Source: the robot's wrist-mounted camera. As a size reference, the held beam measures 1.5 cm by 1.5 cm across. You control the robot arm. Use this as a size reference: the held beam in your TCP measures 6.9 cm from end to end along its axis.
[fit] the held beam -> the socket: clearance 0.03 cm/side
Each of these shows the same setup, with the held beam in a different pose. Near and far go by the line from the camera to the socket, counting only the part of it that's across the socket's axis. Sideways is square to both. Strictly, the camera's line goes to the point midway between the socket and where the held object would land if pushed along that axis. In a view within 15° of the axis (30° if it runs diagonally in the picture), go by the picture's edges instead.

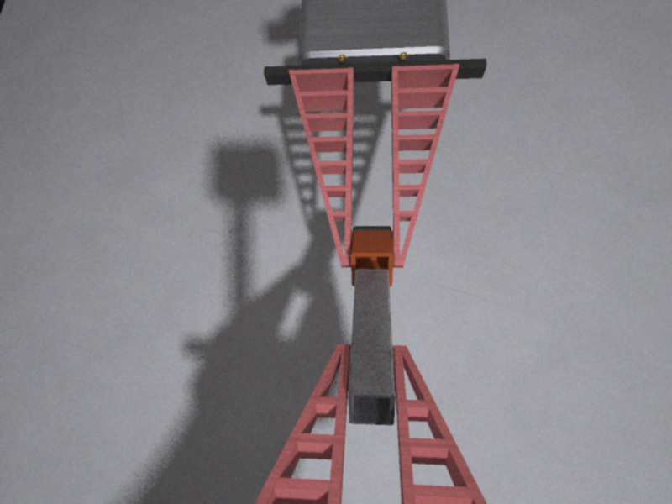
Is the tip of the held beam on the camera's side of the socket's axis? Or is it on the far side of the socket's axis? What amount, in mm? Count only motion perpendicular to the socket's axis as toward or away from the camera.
0.0 mm

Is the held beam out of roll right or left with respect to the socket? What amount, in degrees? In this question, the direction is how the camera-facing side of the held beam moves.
0 deg

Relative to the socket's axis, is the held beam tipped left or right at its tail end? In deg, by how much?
0 deg

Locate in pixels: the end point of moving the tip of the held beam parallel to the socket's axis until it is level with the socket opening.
(372, 270)

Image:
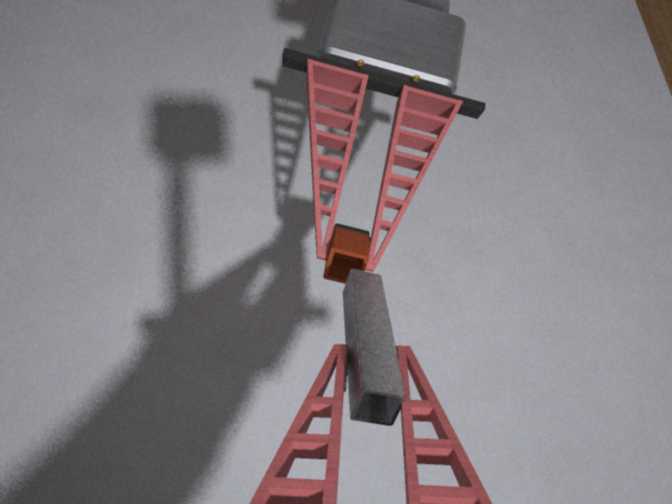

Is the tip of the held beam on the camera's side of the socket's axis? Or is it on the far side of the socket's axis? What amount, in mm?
5.4 mm to the camera's side

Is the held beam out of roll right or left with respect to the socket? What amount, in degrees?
1 deg right

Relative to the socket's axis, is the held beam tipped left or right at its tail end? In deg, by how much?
5 deg right

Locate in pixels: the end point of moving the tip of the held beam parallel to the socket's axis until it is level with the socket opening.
(362, 260)

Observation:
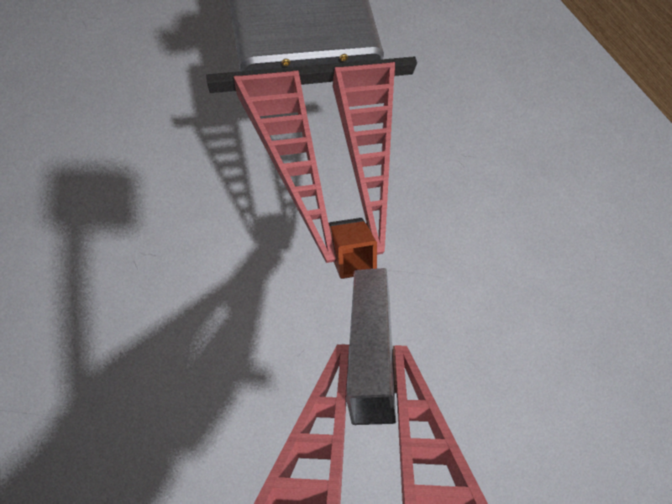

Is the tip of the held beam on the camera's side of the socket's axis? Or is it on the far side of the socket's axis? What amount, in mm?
1.0 mm to the camera's side

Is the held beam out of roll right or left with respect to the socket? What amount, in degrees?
7 deg left

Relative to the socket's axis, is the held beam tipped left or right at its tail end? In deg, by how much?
16 deg left

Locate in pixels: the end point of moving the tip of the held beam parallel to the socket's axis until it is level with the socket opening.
(359, 257)

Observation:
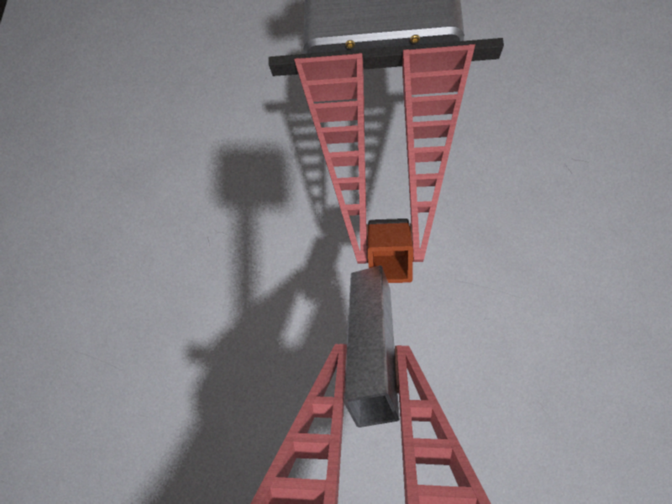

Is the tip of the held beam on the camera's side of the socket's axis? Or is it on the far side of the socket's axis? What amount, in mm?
7.8 mm to the far side

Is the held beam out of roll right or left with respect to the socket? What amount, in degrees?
16 deg left

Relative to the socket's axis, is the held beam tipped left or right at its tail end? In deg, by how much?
0 deg

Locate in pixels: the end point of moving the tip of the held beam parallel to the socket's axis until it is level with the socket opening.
(370, 279)

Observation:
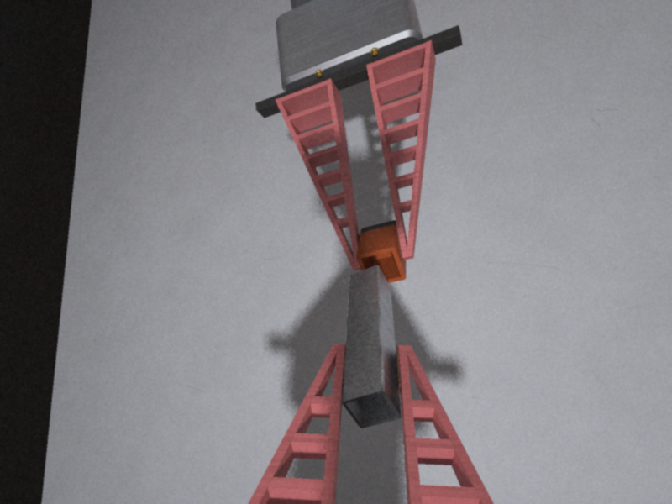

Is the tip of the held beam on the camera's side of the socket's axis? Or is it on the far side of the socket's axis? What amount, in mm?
0.8 mm to the camera's side

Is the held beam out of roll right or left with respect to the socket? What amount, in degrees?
6 deg left

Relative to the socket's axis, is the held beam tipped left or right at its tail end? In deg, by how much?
5 deg right

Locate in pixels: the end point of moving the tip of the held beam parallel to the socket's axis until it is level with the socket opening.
(372, 265)

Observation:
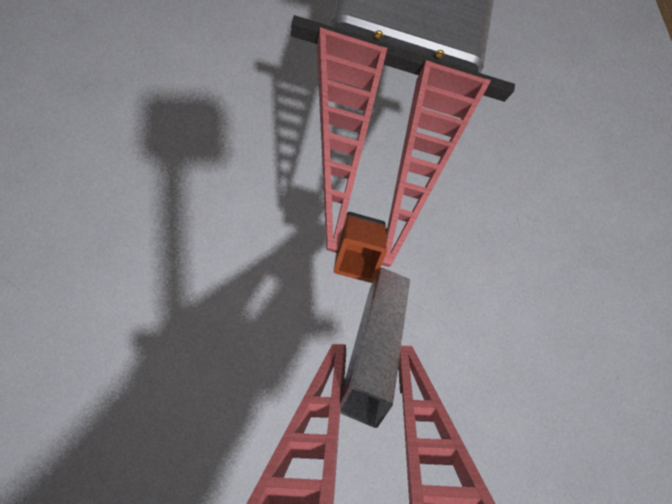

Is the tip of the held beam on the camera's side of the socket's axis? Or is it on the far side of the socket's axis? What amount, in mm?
12.1 mm to the far side

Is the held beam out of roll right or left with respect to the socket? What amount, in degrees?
3 deg right

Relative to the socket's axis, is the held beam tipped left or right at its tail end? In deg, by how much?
9 deg left

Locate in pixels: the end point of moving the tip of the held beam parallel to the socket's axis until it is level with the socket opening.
(389, 283)

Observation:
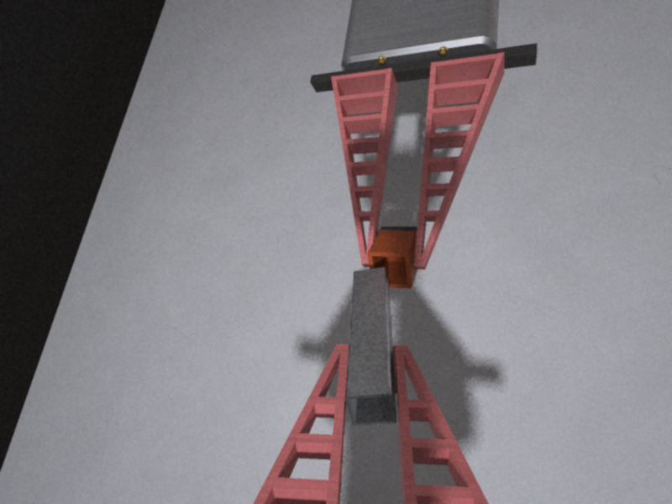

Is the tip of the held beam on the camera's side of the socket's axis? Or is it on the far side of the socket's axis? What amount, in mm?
2.6 mm to the far side

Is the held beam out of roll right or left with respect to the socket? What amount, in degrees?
1 deg left

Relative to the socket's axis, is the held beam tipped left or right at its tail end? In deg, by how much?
14 deg right

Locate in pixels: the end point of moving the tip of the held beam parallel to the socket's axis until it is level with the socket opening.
(377, 269)

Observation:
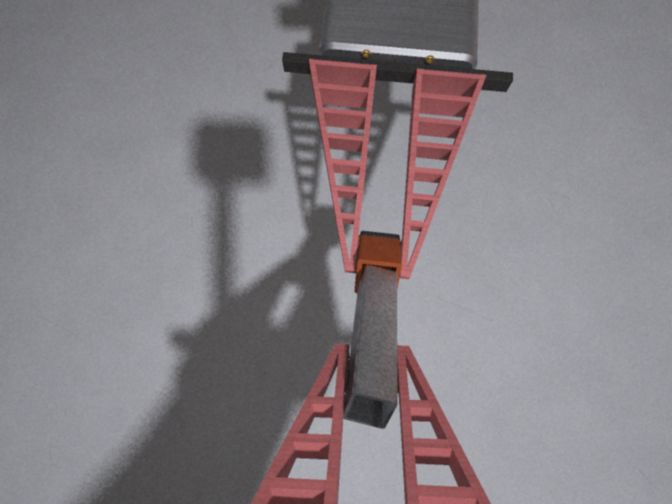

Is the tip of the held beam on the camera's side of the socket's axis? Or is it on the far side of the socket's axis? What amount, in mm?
0.1 mm to the far side

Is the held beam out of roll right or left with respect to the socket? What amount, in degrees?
10 deg right

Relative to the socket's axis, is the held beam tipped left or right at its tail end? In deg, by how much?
2 deg left

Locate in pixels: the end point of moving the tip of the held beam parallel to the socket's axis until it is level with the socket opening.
(377, 279)
